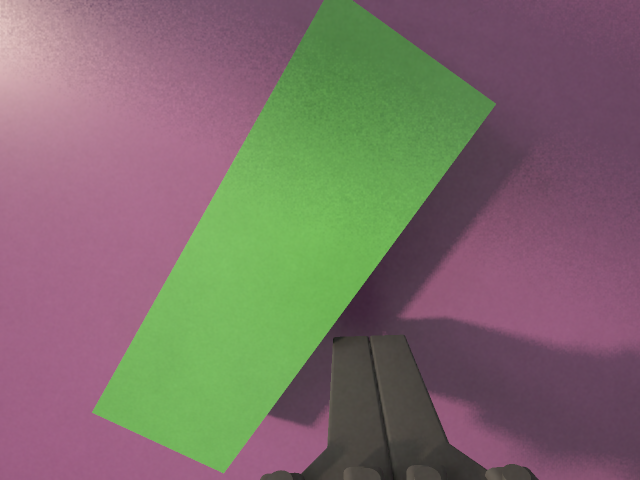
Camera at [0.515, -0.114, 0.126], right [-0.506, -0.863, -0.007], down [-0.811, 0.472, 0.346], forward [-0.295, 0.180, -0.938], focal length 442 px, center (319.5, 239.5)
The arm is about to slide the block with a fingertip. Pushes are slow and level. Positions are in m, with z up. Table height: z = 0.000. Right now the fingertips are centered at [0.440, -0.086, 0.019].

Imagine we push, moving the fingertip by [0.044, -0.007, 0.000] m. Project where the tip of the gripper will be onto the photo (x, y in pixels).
[312, 237]

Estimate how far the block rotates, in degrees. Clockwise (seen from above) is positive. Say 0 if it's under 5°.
-19
